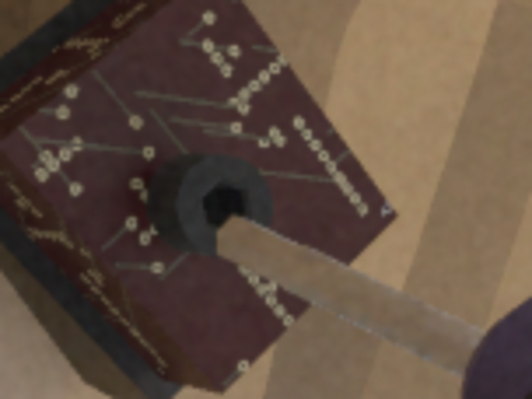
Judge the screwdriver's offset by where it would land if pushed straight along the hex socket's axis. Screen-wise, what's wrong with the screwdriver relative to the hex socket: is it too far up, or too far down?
It's too far down on the screen.
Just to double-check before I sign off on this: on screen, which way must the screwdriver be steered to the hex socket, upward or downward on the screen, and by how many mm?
Upward, 3.1 mm
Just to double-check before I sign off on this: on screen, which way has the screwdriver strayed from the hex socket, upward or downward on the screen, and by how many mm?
Downward, 3.1 mm
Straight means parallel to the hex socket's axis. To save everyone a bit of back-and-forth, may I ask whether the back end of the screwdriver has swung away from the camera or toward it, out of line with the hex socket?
Away
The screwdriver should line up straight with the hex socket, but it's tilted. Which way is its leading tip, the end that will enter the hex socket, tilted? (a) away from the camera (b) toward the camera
b
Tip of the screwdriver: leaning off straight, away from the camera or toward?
Toward
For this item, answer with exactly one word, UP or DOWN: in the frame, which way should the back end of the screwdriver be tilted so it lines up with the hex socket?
UP
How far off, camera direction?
4.0 mm too close to the camera.
